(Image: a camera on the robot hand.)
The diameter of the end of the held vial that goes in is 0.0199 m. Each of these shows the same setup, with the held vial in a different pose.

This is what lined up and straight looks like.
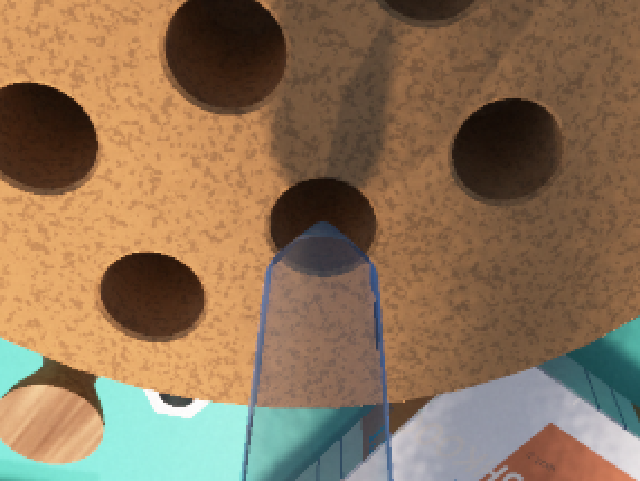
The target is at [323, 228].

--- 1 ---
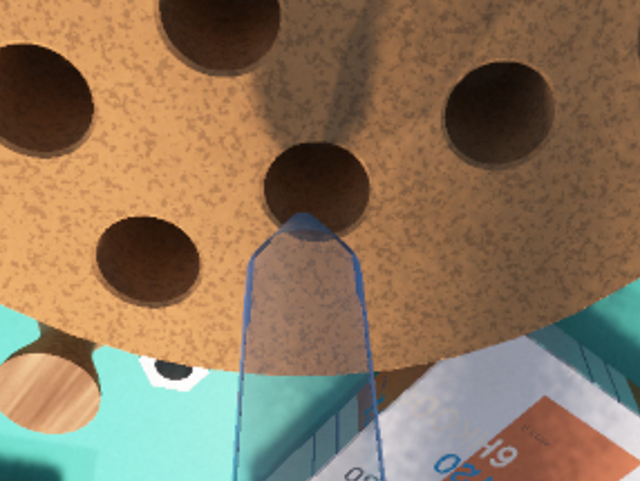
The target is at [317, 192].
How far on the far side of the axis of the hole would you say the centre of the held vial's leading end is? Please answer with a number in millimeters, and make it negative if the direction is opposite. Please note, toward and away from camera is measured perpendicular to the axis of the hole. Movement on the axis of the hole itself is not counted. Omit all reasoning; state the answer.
3
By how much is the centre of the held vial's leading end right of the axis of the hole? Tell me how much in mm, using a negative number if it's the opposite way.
-2
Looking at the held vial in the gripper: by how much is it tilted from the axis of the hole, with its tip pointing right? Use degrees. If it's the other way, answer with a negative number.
-3
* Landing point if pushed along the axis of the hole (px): [304, 205]
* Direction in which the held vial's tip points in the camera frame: [-0.09, -0.58, 0.81]

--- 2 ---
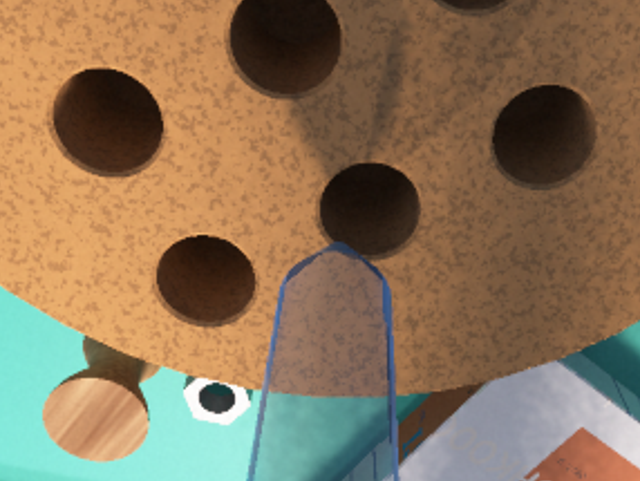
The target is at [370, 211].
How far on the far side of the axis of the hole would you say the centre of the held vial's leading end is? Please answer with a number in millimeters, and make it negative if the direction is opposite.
3
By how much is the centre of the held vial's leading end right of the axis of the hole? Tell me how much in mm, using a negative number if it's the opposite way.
-7
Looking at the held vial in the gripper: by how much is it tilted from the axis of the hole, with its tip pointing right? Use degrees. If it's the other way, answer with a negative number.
2
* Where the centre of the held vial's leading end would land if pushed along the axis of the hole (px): [338, 227]
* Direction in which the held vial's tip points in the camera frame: [-0.02, -0.50, 0.86]

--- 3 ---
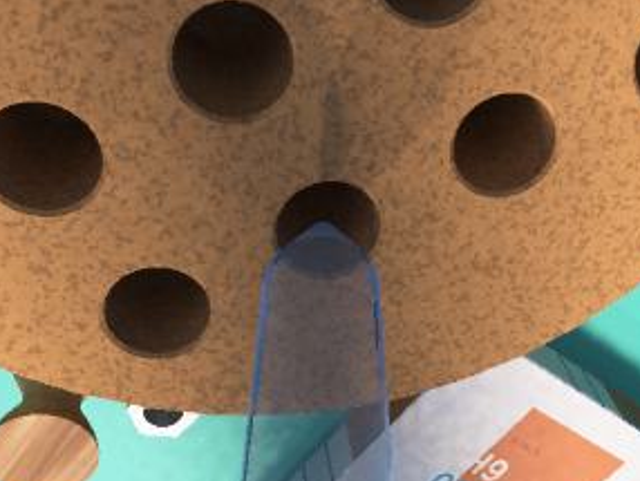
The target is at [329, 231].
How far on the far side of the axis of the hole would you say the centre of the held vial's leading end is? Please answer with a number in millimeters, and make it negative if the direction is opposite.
-2
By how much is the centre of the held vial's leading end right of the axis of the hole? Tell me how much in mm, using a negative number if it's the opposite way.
-1
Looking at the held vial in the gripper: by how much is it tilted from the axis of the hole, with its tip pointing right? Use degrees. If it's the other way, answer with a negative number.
8
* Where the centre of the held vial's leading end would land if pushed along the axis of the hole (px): [320, 224]
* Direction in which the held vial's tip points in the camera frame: [-0.05, -0.56, 0.83]

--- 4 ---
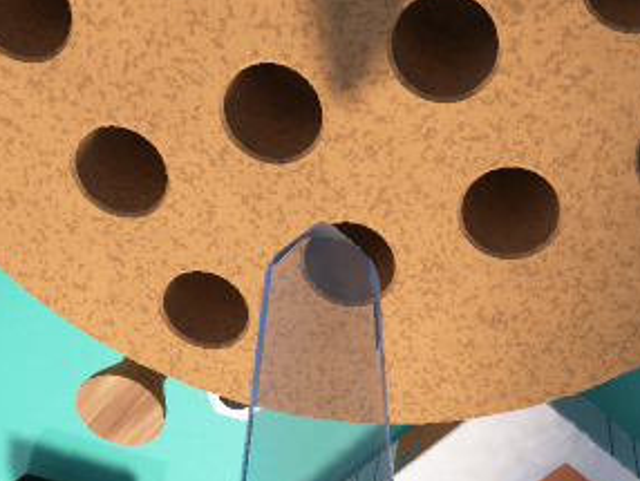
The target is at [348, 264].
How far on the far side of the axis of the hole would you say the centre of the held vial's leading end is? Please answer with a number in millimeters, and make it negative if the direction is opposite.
-18
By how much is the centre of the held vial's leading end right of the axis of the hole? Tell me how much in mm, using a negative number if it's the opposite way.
-7
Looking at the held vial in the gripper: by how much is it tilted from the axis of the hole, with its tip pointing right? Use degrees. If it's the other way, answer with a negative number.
-10
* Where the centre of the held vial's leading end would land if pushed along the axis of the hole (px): [342, 183]
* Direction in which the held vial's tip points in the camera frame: [-0.05, -0.56, 0.83]

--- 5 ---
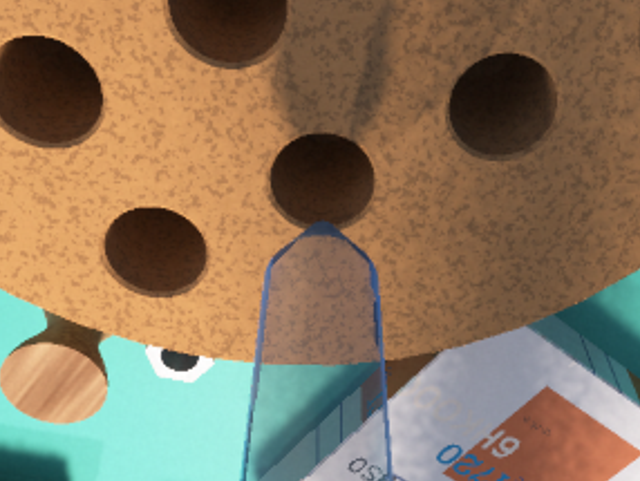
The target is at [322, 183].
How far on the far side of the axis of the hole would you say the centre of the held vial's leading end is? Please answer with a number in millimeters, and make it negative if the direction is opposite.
5
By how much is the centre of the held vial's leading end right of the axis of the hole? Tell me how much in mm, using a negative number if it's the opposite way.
0
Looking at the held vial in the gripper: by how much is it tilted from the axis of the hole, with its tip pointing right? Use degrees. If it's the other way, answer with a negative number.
0
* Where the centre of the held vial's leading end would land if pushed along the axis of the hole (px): [323, 206]
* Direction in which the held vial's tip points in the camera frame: [-0.05, -0.56, 0.83]

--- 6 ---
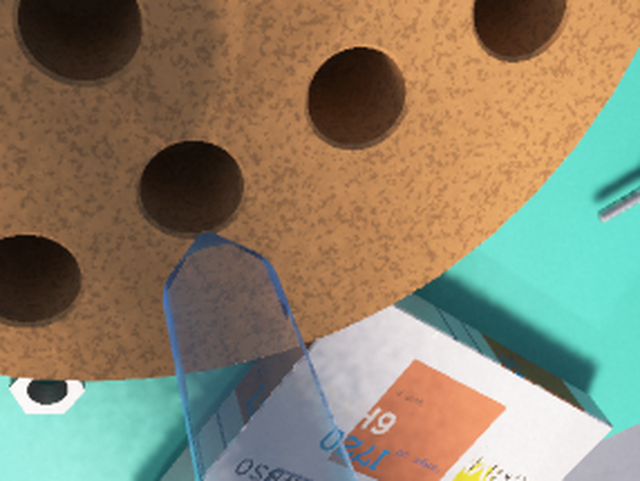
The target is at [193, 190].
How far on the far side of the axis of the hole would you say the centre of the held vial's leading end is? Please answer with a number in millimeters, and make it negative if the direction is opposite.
3
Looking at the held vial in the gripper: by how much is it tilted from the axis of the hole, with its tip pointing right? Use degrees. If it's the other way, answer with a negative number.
0
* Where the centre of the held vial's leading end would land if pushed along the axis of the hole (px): [195, 202]
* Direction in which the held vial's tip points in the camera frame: [-0.31, -0.53, 0.79]

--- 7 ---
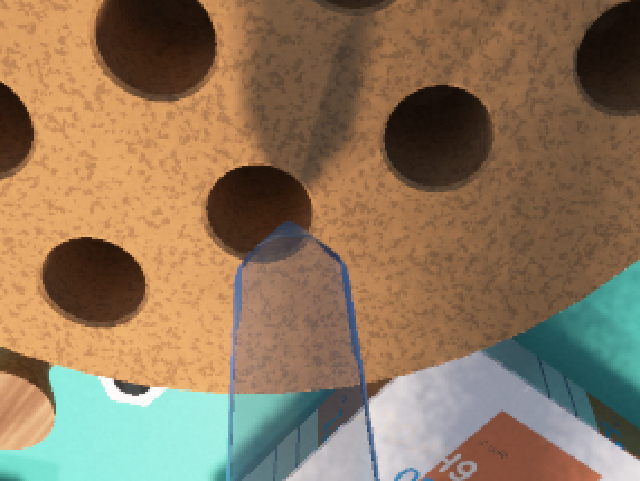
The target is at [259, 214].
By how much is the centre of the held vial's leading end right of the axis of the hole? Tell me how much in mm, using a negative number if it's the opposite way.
6
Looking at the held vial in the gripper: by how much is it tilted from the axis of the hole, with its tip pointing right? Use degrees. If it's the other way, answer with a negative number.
-4
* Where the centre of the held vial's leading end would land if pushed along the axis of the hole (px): [290, 216]
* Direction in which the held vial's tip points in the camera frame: [-0.12, -0.56, 0.82]
